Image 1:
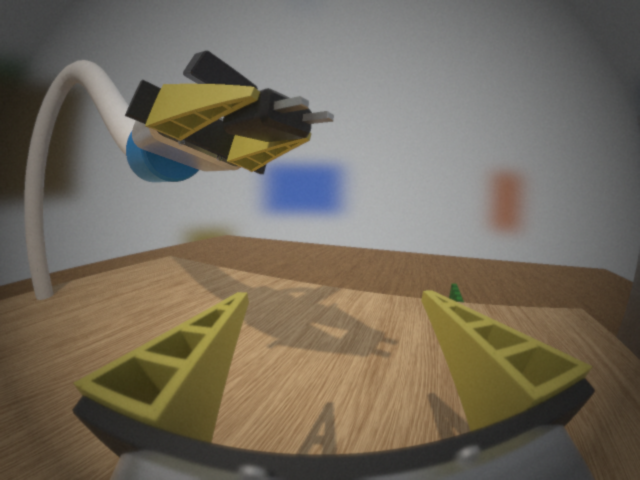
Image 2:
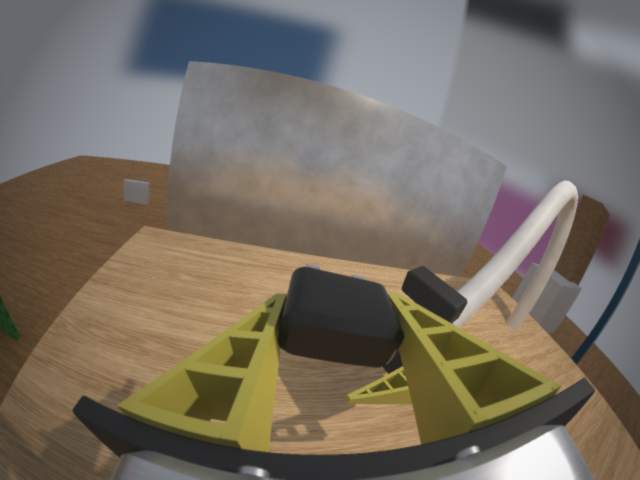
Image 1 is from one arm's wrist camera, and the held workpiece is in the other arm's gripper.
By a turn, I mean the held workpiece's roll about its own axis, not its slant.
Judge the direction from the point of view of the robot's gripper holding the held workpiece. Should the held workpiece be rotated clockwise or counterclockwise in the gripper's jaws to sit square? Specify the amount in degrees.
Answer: counterclockwise, 14.6°
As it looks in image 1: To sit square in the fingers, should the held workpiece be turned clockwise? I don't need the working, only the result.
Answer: yes
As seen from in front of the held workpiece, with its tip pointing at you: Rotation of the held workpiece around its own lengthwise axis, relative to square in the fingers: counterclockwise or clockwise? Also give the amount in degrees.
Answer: counterclockwise, 14.6°
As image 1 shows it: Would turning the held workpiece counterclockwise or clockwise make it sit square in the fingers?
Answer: clockwise
